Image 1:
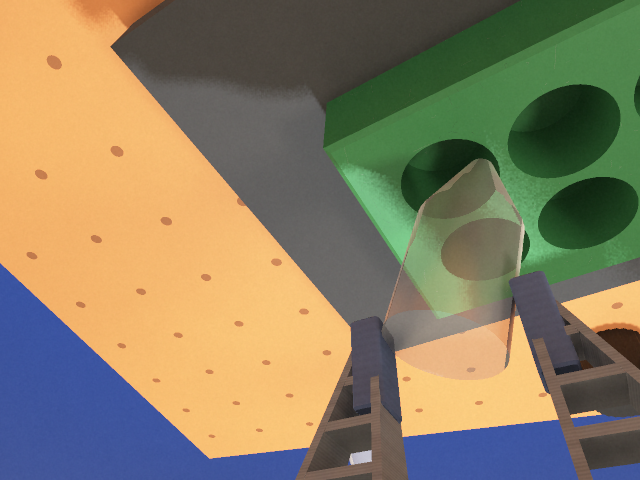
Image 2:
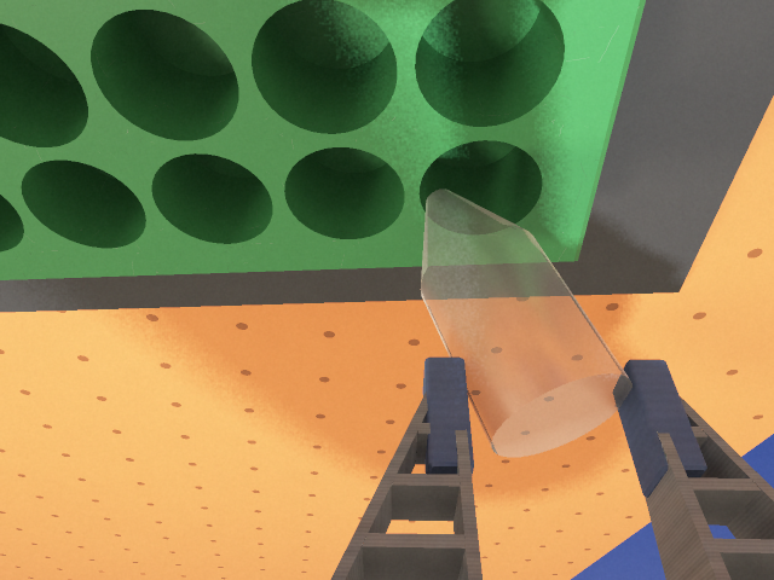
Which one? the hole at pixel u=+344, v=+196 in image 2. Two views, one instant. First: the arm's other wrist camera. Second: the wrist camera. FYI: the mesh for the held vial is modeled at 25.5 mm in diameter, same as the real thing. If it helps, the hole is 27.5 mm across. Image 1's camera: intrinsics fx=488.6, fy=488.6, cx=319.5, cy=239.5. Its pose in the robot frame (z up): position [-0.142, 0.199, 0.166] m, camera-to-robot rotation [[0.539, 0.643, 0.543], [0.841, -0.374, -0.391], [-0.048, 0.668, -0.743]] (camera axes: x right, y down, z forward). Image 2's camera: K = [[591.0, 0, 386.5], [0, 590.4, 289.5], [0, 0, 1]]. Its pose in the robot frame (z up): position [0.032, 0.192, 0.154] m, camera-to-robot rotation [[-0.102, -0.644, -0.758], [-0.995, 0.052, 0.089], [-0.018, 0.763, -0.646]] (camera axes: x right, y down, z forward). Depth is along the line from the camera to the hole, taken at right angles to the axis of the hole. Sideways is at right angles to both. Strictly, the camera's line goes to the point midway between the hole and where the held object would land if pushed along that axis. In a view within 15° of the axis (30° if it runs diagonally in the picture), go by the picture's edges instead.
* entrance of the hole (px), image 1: (562, 134)
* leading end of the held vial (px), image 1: (481, 167)
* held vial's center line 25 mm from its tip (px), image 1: (467, 233)
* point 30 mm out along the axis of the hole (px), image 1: (607, 205)
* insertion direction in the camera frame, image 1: [0.05, -0.67, 0.74]
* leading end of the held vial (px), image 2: (439, 200)
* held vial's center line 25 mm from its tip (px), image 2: (483, 279)
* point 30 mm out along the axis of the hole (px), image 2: (335, 298)
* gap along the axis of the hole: 0.0012 m
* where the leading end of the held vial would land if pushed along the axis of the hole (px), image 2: (438, 196)
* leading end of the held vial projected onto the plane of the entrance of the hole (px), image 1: (480, 165)

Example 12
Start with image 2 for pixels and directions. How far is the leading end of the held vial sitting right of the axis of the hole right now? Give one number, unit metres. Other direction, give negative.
0.0215

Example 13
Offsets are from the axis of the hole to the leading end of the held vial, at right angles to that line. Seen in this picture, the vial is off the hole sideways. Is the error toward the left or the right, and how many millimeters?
Toward the right, 21.5 mm

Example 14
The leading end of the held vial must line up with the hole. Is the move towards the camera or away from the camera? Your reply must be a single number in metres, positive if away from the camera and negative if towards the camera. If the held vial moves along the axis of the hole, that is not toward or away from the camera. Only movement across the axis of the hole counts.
0.0006

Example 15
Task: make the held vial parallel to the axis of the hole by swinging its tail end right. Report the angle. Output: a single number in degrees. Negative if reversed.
-19
